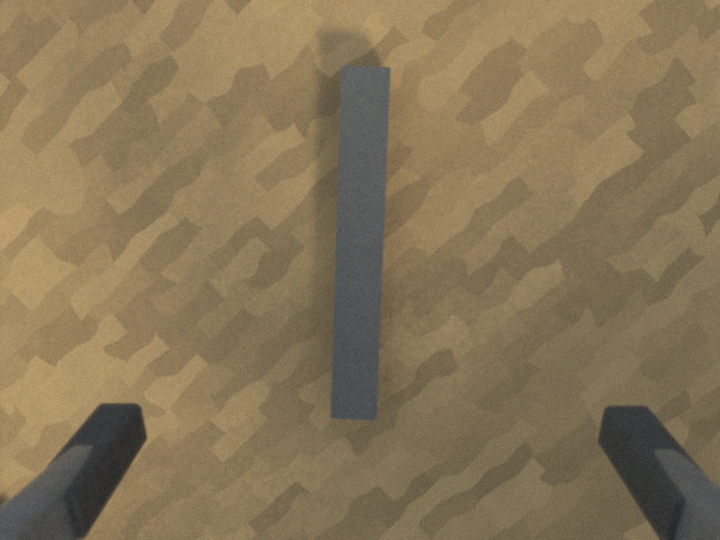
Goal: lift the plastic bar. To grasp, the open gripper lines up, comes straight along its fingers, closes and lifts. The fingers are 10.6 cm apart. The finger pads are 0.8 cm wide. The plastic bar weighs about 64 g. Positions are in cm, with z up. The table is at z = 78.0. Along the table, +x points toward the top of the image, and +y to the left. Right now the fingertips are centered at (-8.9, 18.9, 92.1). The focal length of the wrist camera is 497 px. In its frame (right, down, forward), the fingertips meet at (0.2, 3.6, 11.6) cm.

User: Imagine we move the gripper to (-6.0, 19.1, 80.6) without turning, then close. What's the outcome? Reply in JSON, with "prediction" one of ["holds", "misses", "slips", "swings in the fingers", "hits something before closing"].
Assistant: {"prediction": "misses"}
